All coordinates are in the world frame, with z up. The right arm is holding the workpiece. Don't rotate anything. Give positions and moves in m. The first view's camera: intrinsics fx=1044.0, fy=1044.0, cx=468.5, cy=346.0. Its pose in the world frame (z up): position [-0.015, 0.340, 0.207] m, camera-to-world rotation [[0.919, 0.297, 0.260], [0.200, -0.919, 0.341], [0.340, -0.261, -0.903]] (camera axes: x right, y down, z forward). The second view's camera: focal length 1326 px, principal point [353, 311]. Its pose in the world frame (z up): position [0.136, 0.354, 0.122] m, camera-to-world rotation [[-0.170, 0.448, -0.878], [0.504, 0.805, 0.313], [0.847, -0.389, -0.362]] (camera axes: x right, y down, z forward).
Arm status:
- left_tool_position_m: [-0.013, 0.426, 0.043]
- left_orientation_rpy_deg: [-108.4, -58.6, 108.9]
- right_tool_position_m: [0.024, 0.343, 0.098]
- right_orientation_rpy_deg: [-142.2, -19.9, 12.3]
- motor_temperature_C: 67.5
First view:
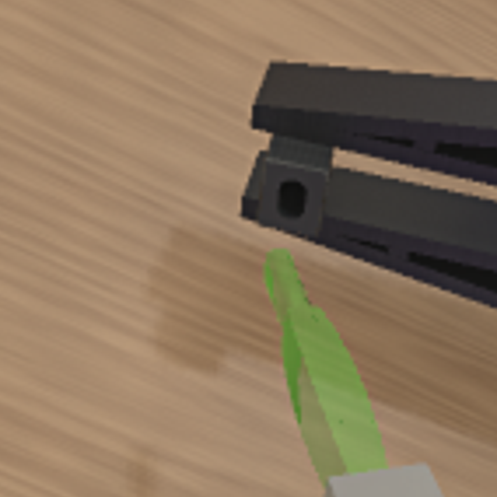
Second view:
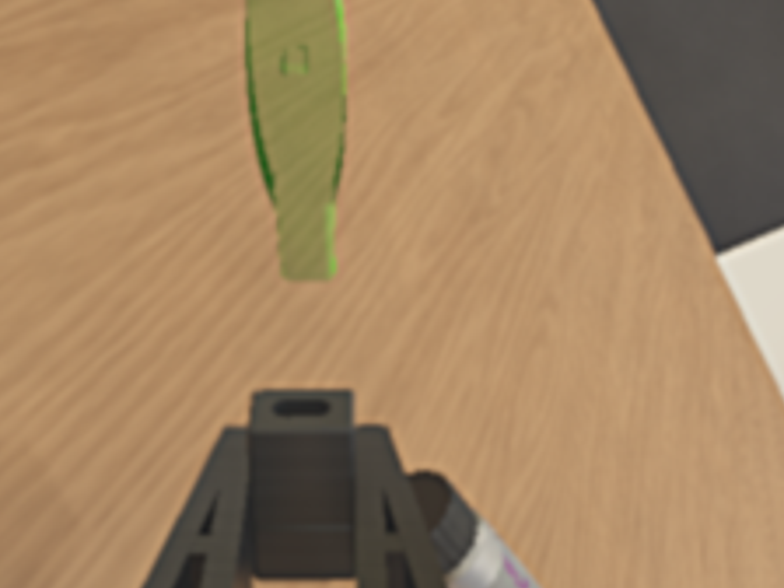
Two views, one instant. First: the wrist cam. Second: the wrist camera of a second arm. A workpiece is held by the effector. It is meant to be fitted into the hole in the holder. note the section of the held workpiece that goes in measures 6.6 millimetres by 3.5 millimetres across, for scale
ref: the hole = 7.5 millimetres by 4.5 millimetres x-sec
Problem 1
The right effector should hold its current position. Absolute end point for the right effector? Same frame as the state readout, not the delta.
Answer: [0.024, 0.343, 0.098]
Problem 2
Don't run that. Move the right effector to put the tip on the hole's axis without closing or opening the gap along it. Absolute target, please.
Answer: [0.024, 0.342, 0.097]
